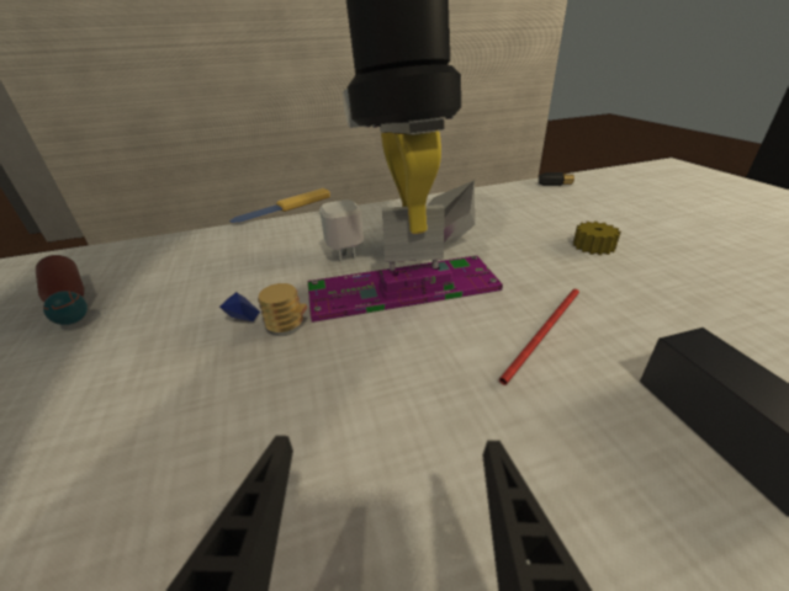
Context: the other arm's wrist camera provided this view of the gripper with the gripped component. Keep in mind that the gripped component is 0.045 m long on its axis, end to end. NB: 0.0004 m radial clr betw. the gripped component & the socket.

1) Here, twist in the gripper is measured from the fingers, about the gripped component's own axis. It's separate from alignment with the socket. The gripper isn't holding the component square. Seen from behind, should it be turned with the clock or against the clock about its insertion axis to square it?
It should be turned against the clock.
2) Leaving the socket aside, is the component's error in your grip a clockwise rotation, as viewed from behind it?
Yes
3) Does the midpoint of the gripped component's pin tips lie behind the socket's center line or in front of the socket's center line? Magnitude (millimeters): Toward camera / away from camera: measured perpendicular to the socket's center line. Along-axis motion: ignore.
1.5 mm behind
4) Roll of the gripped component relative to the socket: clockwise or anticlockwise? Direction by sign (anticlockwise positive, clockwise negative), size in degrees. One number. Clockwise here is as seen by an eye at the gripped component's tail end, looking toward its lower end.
-10
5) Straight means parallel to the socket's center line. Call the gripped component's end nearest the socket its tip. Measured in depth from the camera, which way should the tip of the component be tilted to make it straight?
Away from the camera
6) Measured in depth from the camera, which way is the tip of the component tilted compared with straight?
Toward the camera
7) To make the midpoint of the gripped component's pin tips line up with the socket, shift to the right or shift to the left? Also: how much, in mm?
1.7 mm right
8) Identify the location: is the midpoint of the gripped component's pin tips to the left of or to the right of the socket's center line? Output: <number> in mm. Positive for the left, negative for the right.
1.7
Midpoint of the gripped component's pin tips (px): (413, 268)
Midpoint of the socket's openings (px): (416, 271)
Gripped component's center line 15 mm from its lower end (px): (413, 249)
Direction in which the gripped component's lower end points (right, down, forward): [0.04, 0.90, 0.43]
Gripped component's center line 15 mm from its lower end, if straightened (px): (413, 250)
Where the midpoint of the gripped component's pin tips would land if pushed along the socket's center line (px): (413, 270)
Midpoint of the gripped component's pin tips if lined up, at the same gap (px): (416, 269)
